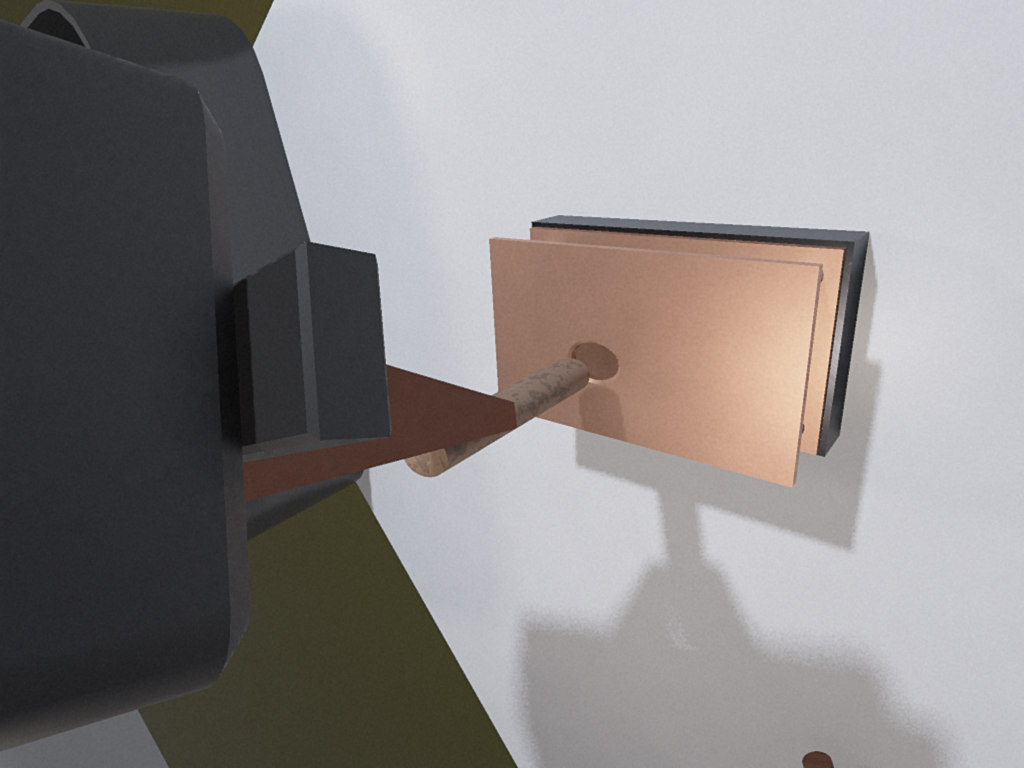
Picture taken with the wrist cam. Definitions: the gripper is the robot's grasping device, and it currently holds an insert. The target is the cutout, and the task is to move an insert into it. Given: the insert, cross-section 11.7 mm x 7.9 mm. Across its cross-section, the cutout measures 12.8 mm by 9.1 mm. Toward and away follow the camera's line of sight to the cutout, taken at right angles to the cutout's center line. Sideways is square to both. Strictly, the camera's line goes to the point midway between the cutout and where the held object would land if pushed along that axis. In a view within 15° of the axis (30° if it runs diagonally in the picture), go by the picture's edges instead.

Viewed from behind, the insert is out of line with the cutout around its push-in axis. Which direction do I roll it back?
Clockwise
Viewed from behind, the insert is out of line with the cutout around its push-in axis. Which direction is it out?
Counterclockwise
